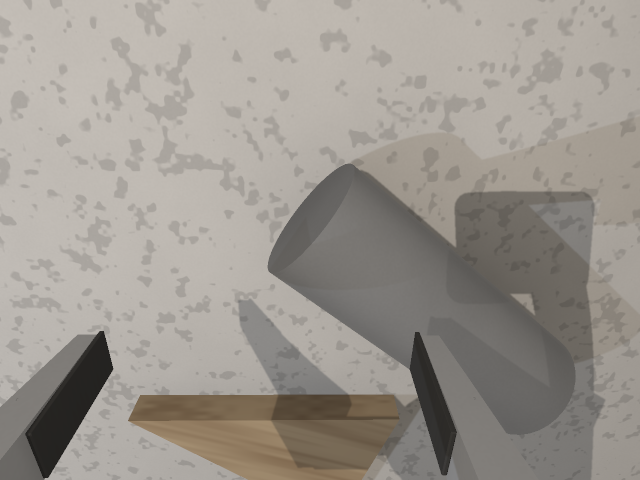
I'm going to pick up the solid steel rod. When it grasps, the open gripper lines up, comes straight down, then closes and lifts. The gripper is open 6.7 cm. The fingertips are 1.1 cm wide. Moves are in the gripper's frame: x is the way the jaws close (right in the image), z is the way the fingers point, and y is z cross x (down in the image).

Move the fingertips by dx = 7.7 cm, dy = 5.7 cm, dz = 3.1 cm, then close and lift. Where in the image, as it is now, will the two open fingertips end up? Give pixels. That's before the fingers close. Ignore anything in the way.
(402, 418) and (588, 417)

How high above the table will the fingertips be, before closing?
2.8 cm

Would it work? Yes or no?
No
